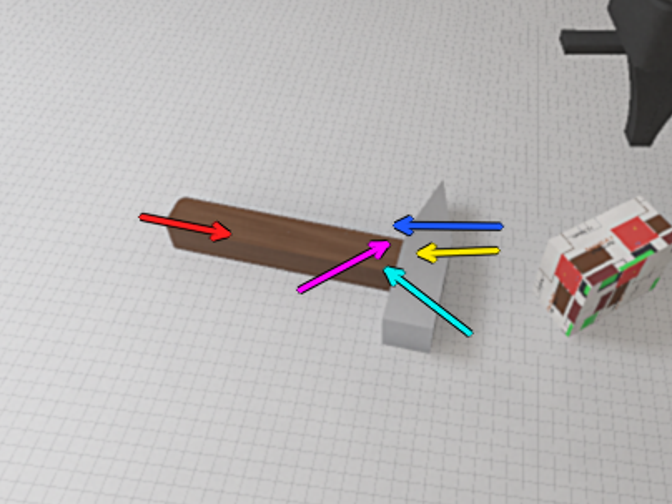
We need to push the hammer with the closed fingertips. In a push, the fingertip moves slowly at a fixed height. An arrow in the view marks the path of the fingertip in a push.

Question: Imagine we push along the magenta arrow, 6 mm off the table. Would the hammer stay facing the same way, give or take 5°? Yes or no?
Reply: No
